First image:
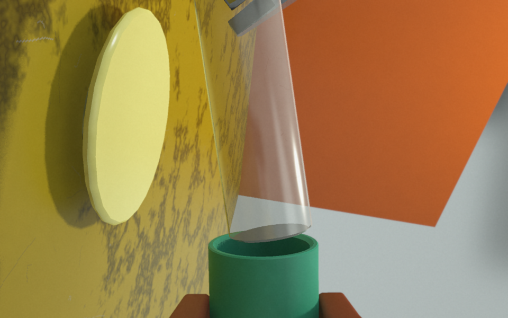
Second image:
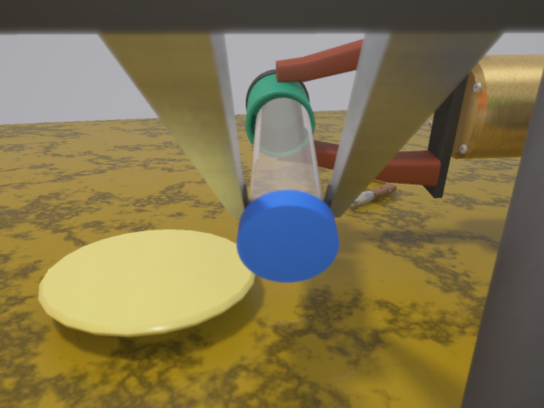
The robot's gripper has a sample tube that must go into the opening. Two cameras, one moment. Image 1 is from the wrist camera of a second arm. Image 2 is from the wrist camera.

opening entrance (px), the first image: x=263, y=242
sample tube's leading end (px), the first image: x=270, y=232
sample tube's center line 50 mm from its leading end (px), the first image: x=248, y=79
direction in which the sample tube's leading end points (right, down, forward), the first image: [0.14, 0.99, 0.05]
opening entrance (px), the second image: x=280, y=125
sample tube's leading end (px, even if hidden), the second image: x=282, y=123
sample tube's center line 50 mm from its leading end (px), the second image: x=284, y=175
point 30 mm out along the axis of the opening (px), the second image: x=282, y=146
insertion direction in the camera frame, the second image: [-0.02, -0.46, 0.89]
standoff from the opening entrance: 3.5 mm
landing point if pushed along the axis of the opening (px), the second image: x=282, y=121
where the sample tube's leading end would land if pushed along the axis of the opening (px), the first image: x=271, y=242
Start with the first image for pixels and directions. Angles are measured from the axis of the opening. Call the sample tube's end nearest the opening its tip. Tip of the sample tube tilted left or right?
Right
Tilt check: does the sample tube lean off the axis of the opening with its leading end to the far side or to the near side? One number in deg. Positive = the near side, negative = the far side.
1
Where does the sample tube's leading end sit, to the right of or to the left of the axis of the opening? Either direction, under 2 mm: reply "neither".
right
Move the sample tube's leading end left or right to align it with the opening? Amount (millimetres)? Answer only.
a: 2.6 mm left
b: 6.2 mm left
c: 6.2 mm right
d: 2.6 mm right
a
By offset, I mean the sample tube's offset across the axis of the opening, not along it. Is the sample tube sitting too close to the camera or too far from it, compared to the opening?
Too close
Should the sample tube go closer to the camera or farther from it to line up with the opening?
Farther
